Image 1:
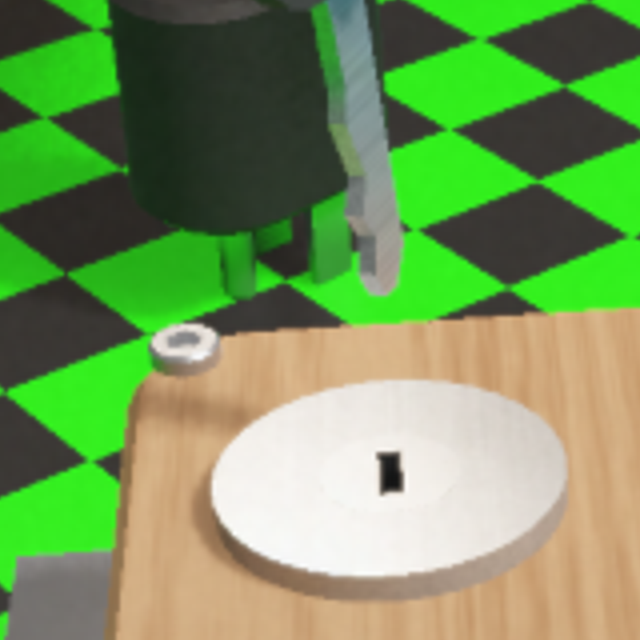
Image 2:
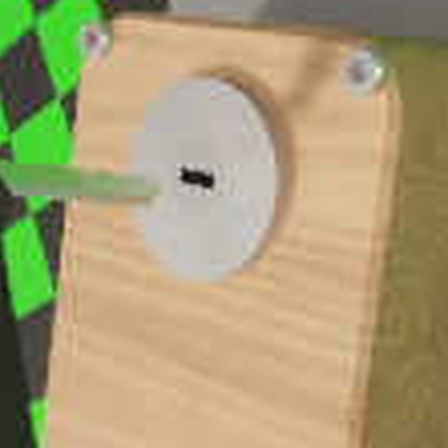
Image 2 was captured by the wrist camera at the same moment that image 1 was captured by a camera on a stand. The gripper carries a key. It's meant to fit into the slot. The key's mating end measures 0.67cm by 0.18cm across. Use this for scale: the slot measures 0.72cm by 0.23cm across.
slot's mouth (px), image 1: x=390, y=473
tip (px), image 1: x=383, y=289
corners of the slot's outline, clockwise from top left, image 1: x=376, y=452, x=402, y=450, x=403, y=494, x=377, y=496
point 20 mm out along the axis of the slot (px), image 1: x=374, y=281
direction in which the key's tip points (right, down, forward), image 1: [0.08, 0.83, 0.55]
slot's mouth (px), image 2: x=197, y=178
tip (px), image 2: x=155, y=189
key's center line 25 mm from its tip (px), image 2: x=20, y=176
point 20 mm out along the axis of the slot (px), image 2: x=99, y=178
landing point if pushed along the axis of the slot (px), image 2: x=229, y=189
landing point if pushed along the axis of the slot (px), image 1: x=394, y=431

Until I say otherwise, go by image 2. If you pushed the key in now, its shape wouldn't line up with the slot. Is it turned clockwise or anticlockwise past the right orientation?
It's turned clockwise past it.

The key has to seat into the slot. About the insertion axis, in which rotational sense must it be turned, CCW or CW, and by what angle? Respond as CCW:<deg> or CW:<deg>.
CCW:27

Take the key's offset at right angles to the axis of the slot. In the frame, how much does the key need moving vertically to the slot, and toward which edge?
2 mm, toward the top edge

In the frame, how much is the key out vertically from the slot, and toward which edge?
2 mm, toward the bottom edge

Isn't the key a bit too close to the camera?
Yes

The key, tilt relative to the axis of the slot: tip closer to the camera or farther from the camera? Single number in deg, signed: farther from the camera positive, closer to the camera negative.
0

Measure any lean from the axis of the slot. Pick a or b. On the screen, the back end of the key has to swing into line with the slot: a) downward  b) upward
a

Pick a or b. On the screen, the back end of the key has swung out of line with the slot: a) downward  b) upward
b
